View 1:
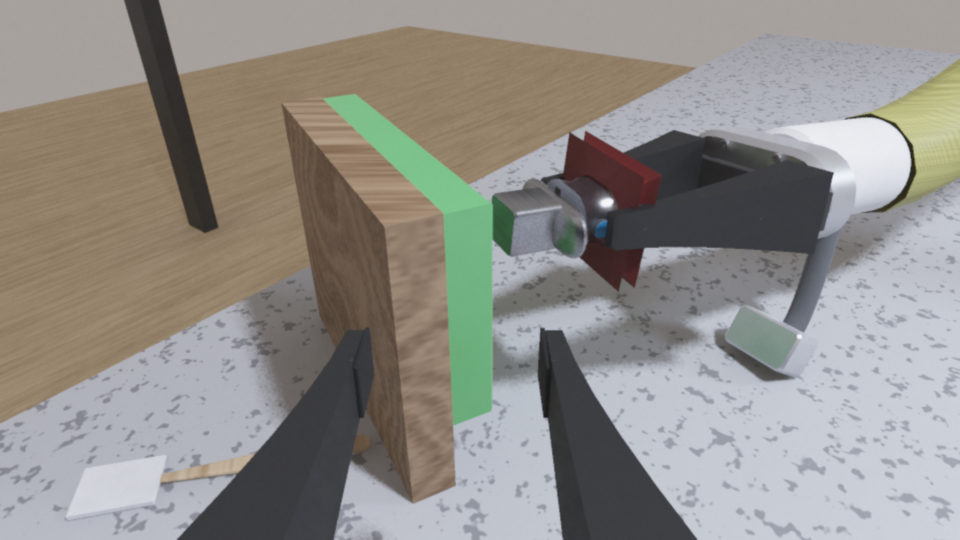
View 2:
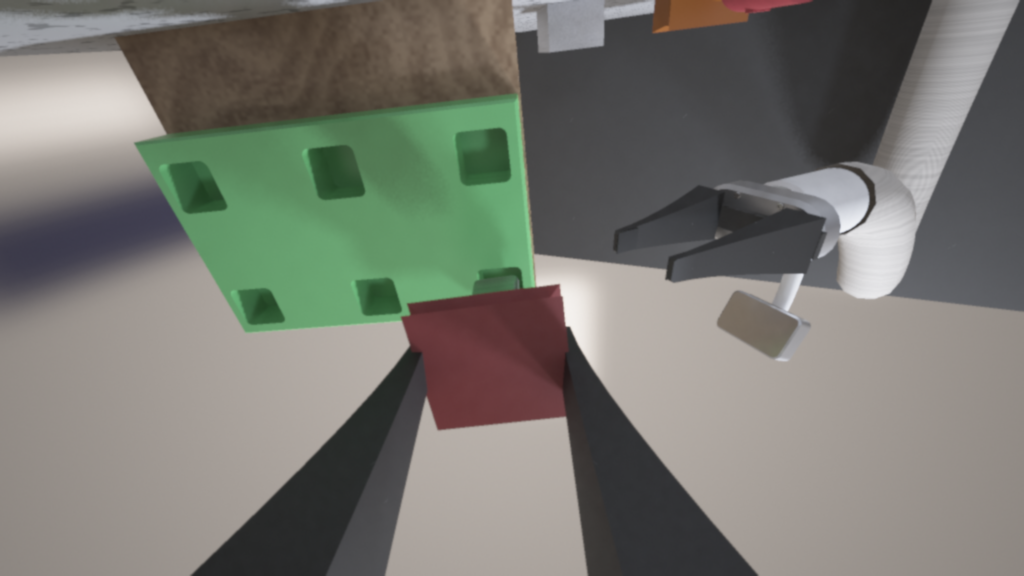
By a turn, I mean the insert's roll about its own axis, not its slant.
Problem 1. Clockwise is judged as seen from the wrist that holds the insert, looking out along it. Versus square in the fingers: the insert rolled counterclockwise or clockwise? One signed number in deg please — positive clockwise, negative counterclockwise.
-8.3
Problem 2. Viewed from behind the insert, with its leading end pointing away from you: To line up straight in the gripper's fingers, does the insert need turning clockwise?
yes
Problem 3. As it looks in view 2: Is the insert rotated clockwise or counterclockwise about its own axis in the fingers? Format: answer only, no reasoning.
counterclockwise
